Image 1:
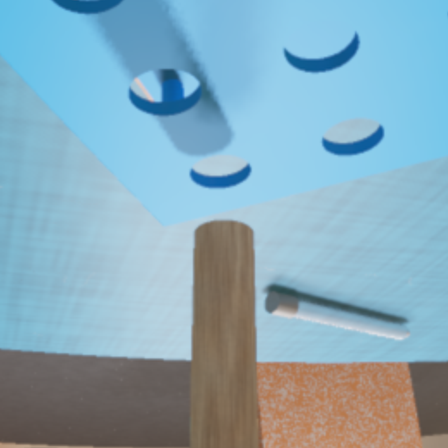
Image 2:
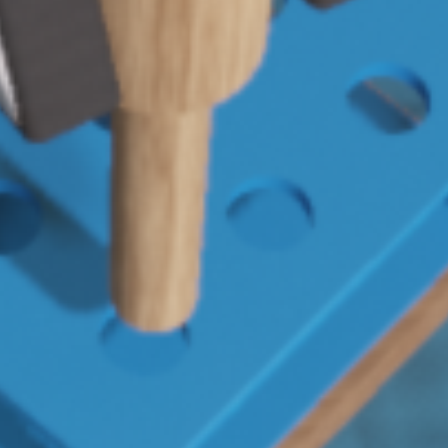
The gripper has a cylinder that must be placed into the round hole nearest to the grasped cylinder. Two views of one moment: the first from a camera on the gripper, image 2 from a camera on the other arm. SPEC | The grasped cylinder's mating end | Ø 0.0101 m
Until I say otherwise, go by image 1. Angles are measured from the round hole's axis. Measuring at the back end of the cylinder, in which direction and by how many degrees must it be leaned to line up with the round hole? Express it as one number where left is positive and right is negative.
-4.5°
